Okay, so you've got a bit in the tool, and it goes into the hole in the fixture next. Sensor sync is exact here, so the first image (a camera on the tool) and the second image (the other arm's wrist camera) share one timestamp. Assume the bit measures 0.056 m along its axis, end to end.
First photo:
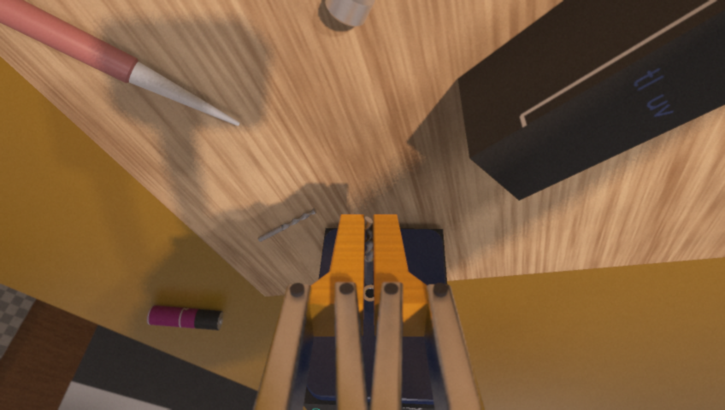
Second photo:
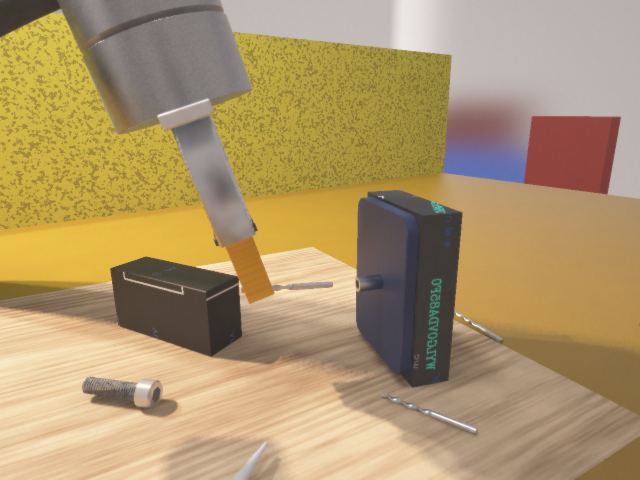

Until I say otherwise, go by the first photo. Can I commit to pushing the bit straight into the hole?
No. Tilt the bit's tail end 3° left and 2° away from the camera, pivoting on its leading end. Move the bit 2.0 mm away from the camera. Then guide it straight in.

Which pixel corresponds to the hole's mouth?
(370,292)

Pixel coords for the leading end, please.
(368,281)

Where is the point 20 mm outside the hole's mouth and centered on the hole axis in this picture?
(368,275)

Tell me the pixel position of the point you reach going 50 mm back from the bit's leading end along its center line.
(368,227)

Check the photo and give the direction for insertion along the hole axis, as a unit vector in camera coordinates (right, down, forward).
[0.05, 0.61, 0.79]

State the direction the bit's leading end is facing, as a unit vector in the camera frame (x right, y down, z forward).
[0.00, 0.58, 0.82]

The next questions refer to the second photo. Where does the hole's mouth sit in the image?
(357,284)

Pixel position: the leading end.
(332,284)

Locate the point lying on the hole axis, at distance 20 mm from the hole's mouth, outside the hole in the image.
(327,288)

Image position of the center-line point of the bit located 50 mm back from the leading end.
(250,289)

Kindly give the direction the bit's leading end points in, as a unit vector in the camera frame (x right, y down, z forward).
[0.97, -0.04, 0.25]

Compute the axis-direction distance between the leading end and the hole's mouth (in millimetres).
16.7 mm

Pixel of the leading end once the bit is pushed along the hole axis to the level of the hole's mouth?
(357,281)

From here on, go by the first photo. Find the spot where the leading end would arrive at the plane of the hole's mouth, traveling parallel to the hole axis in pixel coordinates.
(370,296)
